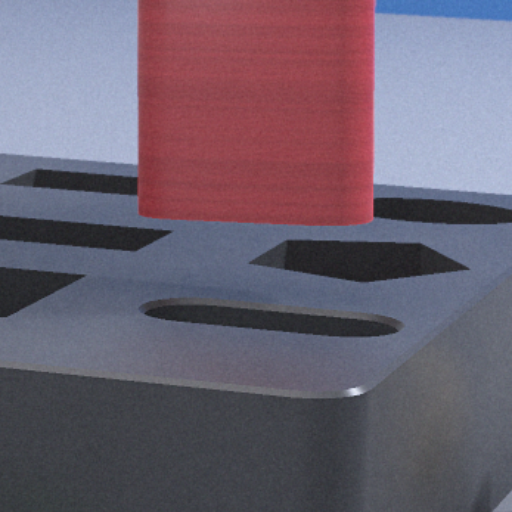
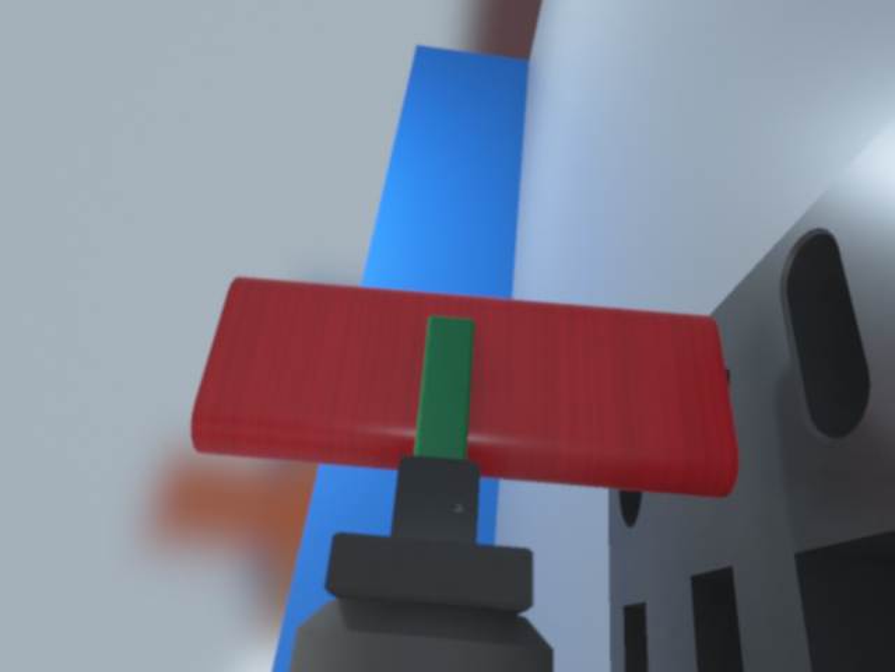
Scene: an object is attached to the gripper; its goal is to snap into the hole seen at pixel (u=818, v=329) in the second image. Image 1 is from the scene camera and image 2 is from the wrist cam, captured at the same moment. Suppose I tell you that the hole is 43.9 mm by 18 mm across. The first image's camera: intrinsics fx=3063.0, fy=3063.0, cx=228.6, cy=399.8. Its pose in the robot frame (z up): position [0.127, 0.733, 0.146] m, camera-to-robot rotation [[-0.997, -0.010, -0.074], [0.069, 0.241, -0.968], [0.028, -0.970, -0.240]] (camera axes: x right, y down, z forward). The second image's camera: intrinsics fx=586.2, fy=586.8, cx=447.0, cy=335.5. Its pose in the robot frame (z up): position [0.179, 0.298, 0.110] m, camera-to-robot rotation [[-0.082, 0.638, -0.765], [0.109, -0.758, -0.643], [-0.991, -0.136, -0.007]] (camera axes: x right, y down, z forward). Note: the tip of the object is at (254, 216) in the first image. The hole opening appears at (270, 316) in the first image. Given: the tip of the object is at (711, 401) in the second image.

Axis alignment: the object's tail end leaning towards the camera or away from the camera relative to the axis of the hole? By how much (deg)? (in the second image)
1° away
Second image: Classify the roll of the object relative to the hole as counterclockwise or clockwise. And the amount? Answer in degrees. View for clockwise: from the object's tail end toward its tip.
0°
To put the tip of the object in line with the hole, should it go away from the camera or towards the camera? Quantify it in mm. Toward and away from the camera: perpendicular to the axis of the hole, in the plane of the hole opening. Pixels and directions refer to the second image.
12.9 mm towards
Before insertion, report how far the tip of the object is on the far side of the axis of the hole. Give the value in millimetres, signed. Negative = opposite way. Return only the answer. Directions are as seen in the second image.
12.9
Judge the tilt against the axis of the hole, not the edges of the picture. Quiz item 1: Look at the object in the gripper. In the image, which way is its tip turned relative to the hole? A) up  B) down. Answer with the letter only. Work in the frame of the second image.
A
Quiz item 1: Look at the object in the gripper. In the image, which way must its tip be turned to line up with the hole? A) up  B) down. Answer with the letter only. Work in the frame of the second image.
B
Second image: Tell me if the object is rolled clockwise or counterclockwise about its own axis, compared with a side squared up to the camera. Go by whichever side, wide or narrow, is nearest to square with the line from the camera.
Counterclockwise
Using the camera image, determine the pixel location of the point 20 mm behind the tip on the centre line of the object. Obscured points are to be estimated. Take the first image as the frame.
(255, 101)
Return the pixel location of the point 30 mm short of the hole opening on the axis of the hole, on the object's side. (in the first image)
(276, 139)
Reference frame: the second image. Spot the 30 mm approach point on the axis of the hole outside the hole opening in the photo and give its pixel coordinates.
(670, 309)
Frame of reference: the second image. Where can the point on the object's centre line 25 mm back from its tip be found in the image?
(599, 392)
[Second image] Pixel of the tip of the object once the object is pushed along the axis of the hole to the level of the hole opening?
(769, 409)
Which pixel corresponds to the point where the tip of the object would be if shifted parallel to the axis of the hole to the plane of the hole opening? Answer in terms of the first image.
(252, 289)
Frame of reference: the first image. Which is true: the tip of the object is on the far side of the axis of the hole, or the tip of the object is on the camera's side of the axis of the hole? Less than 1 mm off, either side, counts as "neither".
Far side
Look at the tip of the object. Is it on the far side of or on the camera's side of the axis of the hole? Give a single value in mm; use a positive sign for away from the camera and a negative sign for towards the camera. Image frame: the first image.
22.0
